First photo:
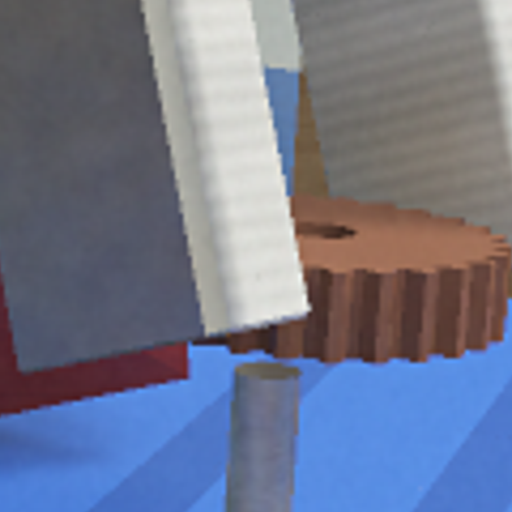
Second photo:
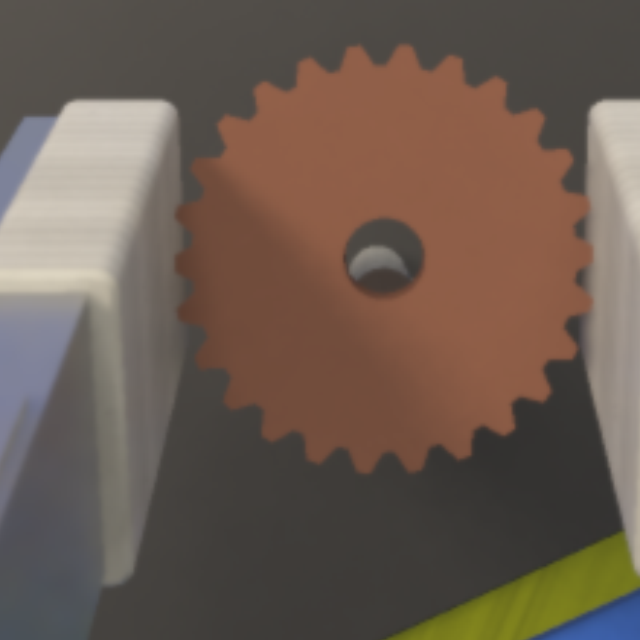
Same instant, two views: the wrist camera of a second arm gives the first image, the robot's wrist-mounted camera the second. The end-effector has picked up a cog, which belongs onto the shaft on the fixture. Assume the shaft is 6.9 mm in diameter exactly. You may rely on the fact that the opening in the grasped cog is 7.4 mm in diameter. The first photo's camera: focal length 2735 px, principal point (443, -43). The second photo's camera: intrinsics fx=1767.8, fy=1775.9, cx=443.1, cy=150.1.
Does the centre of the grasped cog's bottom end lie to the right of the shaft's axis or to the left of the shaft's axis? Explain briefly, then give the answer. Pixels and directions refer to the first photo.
Leading end at (312, 316), shaft at (267, 370)
Gap along the axis ≈ 6.6 mm
Pushed straight on, it lands at (308, 380)
Its miss has a component of 40.9 px to the right
Scale that way ≈ 9.99 px/mm
Offset = 40.9 / 9.99 = 4.1 mm
Answer: Right
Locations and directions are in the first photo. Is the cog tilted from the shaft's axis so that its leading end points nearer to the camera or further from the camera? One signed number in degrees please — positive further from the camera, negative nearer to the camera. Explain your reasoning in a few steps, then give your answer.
If it were straight, the cog would be seen about 76° from end-on
It's seen about 77° from end-on
Its rear end leans 77 - 76 = 1° further from the camera, so its leading end points nearer to the camera
Answer: -1
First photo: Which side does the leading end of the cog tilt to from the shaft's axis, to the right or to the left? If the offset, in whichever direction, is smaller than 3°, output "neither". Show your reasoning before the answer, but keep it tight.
Leading end at (312, 316)
10 mm back along its center line: (320, 217)
If it were straight, that would be at (319, 217)
The difference has a component of 1.3 px to the right
At about 10.1 px/mm, that's 1.3 / 10.1 = 0.1 mm
Its rear end leans asin(0.1 / 10) = 1° that way, so its leading end points to the left
Answer: neither
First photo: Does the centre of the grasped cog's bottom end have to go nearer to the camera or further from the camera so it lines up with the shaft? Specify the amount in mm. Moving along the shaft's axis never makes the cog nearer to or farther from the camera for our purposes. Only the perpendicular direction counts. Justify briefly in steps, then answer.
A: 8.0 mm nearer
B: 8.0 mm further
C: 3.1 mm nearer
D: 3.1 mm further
Leading end at (312, 316), shaft at (267, 370)
Gap along the axis ≈ 6.6 mm
Pushed straight on, it lands at (308, 380)
Its miss has a component of 8.0 px nearer to the camera
Scale that way ≈ 2.6 px/mm
Offset = 8.0 / 2.6 = 3.1 mm
Answer: D
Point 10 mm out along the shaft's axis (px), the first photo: (274, 273)
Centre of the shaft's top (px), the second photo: (383, 302)
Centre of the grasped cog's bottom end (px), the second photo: (384, 254)
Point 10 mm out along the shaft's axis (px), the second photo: (385, 311)
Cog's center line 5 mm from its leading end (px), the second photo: (384, 256)
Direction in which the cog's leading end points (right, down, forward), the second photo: [-0.03, 0.01, 1.00]
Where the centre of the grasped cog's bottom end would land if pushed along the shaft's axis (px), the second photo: (383, 250)
